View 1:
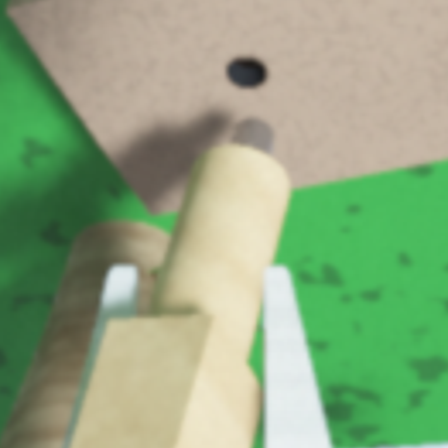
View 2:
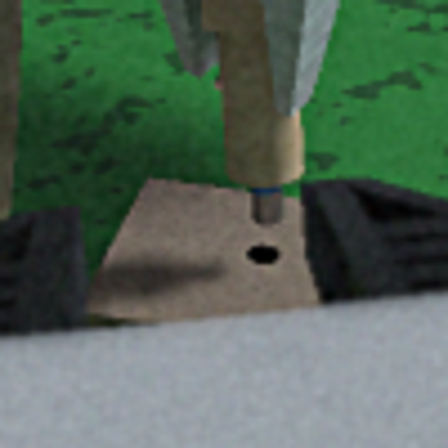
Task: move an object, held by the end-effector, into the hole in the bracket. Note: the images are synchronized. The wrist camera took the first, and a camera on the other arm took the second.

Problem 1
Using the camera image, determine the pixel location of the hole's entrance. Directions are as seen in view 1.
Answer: (246, 72)
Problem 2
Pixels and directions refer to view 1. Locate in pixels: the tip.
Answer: (255, 132)
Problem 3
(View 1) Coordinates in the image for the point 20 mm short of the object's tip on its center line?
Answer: (211, 283)
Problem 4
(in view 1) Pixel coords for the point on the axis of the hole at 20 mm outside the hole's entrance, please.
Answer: (229, 219)
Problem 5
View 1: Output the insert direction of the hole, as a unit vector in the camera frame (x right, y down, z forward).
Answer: [0.09, -0.84, 0.54]
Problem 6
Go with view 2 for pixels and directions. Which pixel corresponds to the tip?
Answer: (268, 218)
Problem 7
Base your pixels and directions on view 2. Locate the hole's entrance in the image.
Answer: (263, 254)
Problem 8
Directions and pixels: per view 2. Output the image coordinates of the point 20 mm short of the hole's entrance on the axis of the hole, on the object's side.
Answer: (268, 125)
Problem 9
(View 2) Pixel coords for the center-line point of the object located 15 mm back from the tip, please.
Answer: (261, 114)
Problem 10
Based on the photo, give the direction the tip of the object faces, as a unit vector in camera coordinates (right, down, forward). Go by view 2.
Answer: [0.11, 0.89, 0.45]
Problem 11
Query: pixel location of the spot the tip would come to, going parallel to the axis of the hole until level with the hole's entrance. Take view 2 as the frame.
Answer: (266, 263)
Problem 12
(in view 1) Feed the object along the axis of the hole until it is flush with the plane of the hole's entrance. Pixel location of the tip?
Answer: (260, 83)
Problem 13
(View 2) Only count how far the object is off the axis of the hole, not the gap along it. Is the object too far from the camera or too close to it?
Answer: Too close to the camera, by 2 mm.
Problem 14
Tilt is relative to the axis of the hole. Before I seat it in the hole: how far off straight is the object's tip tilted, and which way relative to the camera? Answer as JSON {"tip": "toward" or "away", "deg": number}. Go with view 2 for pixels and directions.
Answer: {"tip": "toward", "deg": 5.2}
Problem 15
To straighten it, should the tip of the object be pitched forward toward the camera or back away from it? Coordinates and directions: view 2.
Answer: The tip should be pitched back away from the camera.
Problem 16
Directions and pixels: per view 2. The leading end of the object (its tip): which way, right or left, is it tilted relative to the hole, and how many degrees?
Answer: Right, 5.5°
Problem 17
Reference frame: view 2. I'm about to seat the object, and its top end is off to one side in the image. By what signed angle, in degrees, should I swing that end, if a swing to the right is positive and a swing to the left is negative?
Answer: 5.5°
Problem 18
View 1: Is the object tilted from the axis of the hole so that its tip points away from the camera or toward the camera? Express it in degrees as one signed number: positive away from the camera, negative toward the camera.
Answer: 0.9
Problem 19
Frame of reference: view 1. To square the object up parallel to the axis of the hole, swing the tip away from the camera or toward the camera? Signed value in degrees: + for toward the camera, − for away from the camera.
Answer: 0.9
